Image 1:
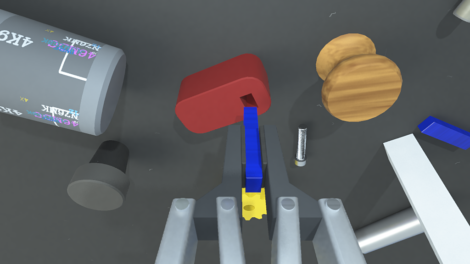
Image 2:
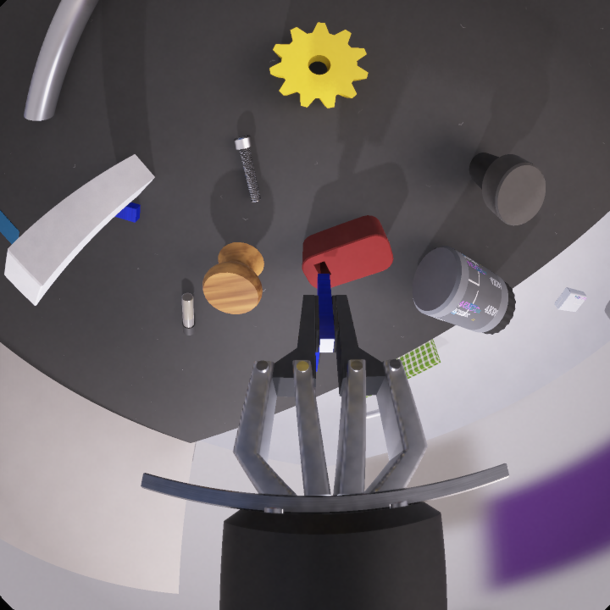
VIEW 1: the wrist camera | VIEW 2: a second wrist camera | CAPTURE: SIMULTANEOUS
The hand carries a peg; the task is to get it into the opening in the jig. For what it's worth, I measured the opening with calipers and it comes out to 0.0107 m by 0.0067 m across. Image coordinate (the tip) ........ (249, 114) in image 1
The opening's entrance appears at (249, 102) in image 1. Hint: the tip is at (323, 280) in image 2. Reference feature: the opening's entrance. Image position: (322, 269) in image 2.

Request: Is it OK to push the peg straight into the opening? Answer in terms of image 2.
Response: Not yet. Roll the peg 24° anticlockwise, as seen from its tail end. Then push it straight in.
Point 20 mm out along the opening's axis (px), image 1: (250, 128)
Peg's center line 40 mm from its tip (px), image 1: (253, 178)
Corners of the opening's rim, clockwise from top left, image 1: (239, 97), (251, 93), (258, 107), (247, 111)
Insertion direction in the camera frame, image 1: [0.00, -0.70, 0.71]
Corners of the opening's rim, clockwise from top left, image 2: (313, 264), (324, 261), (331, 274), (320, 278)
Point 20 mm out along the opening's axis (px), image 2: (324, 293)
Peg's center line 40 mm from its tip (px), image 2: (326, 339)
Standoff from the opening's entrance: 9.8 mm
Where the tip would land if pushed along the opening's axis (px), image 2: (322, 269)
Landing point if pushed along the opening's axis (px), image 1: (249, 102)

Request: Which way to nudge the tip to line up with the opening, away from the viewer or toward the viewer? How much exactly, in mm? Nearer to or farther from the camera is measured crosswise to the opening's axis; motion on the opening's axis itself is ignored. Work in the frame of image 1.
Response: 0.0 mm
